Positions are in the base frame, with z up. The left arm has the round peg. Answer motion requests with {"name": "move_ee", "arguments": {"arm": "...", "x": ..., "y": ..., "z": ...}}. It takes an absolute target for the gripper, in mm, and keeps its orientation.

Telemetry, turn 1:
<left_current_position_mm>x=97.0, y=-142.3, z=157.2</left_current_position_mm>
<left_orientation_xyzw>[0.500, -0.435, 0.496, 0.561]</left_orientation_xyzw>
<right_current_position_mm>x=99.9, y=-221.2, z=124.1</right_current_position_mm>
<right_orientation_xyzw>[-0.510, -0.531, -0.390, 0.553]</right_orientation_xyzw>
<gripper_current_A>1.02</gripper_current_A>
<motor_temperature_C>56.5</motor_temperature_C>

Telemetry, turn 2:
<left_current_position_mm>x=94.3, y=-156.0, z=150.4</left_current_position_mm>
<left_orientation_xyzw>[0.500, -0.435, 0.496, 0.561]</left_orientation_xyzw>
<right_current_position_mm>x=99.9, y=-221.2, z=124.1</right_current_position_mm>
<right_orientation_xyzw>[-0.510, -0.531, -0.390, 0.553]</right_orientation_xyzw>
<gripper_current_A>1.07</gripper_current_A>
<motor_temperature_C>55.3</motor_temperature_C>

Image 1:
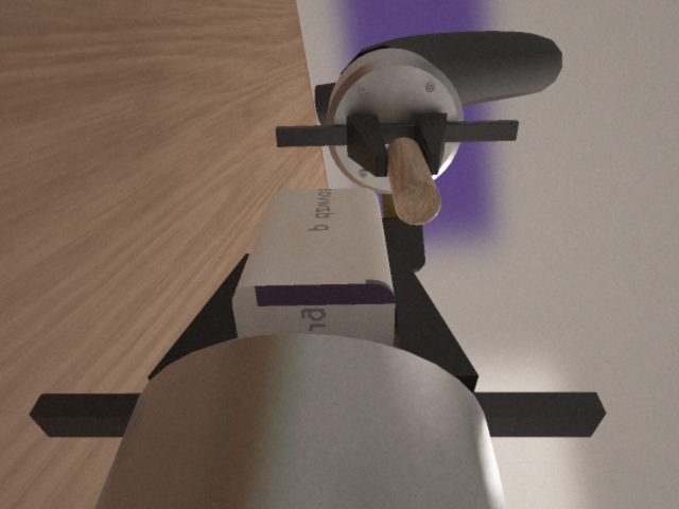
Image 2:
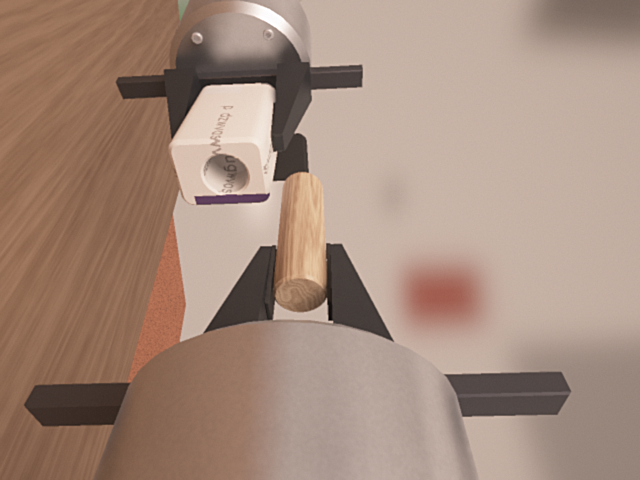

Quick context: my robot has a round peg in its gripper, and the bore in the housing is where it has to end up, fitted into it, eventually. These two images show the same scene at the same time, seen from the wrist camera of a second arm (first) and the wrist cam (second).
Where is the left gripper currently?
x=94.3, y=-156.0, z=150.4
